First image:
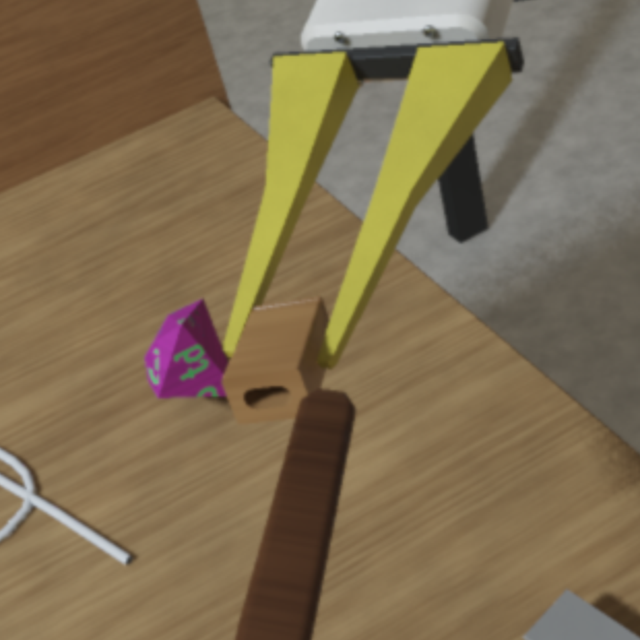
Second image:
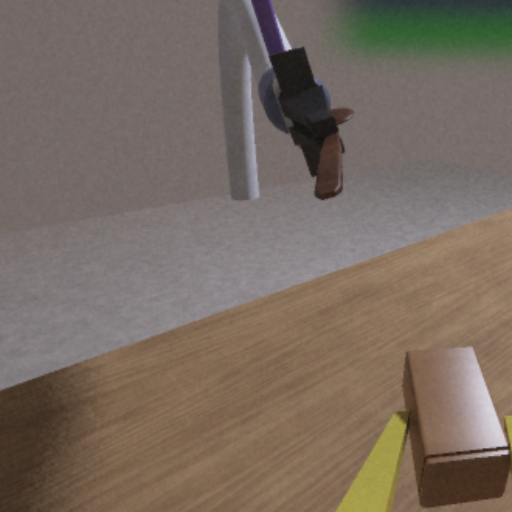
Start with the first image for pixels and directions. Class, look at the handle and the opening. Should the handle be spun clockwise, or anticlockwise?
anticlockwise
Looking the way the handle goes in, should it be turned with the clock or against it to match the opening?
Against it
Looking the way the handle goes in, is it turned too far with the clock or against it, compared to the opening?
With it
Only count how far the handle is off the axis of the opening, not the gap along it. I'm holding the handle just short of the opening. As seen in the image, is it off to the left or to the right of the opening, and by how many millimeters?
To the right, 14 mm
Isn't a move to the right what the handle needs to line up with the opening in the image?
No
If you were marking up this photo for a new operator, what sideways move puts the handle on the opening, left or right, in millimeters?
Left, 14 mm
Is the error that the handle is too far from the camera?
No
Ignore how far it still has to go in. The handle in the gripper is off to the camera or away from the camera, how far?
To the camera, 51 mm.
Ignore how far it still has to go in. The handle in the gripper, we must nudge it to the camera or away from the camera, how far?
Away from the camera, 51 mm.
